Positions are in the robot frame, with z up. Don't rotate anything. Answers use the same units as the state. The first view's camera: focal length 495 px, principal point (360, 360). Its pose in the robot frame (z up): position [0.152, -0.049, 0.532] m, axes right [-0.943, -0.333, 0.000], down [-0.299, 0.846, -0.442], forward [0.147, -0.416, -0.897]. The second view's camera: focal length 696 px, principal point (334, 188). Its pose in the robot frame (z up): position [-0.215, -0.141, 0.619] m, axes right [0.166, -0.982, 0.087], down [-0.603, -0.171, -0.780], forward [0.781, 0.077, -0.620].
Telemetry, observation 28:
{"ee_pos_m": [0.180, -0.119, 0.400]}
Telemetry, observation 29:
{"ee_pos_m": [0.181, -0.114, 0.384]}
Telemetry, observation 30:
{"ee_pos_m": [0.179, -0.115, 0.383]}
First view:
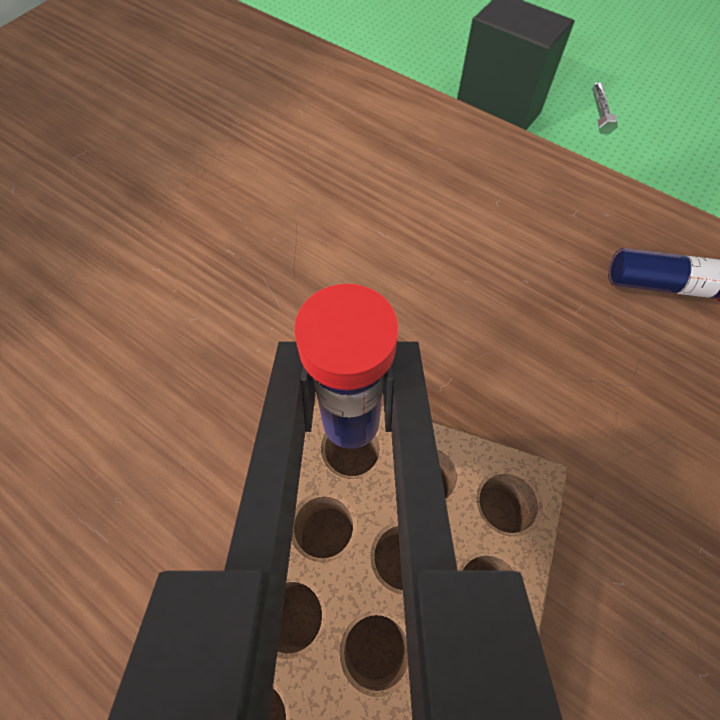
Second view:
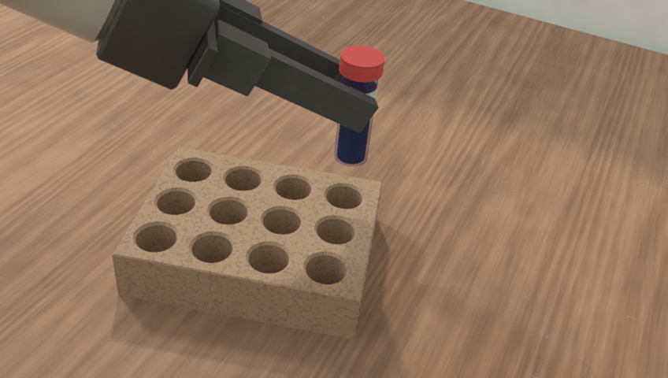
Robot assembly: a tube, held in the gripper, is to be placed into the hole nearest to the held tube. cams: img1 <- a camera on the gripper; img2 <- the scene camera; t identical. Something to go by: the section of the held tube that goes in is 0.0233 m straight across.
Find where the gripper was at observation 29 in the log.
[0.181, -0.114, 0.384]

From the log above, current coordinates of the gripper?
[0.179, -0.115, 0.383]
